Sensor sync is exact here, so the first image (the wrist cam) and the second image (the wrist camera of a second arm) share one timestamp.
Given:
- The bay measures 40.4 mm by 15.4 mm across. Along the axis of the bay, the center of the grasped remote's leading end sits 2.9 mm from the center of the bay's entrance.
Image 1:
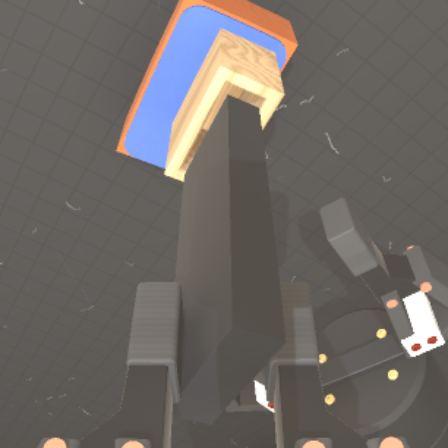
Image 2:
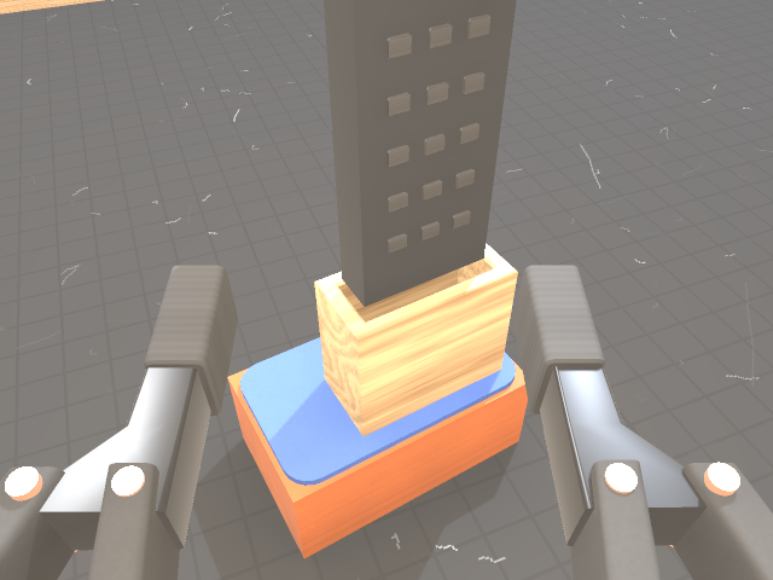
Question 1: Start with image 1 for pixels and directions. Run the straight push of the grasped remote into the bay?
Yes. It's lined up and straight, so slide it straight in.
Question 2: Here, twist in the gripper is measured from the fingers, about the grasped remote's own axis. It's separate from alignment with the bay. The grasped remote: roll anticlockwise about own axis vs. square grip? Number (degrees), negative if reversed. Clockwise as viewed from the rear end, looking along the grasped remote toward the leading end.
-25.6
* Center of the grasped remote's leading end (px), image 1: (220, 142)
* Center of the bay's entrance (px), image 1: (221, 136)
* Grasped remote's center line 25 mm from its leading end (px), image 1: (220, 181)
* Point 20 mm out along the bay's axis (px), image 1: (221, 166)
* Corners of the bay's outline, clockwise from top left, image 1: (226, 82), (266, 100), (216, 184), (180, 170)
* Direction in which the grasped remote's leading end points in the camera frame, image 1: [-0.02, -0.73, 0.68]
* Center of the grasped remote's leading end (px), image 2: (414, 268)
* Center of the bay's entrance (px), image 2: (417, 275)
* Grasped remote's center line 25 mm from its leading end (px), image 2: (416, 191)
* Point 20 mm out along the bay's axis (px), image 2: (419, 216)
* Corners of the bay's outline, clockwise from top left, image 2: (337, 284), (461, 236), (494, 266), (365, 320)
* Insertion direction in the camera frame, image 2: [0.00, 0.74, 0.68]
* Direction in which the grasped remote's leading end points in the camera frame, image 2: [0.00, 0.74, 0.68]
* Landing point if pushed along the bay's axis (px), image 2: (414, 276)
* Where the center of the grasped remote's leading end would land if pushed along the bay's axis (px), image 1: (220, 138)
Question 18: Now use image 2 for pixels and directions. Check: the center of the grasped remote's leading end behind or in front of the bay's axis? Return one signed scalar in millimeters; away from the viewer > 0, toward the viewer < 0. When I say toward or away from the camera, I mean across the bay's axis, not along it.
-0.5
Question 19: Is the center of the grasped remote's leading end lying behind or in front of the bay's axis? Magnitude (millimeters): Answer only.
0.5 mm in front
